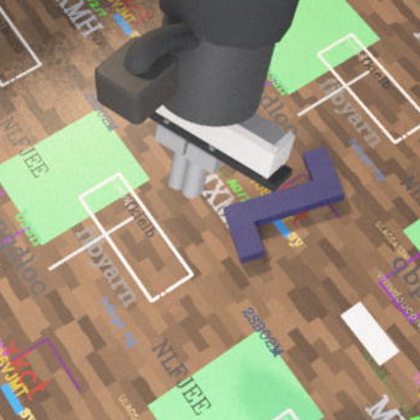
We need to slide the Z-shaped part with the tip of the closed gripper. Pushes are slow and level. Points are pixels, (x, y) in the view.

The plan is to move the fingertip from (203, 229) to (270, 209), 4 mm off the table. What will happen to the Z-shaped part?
It slides along with almost no turn.
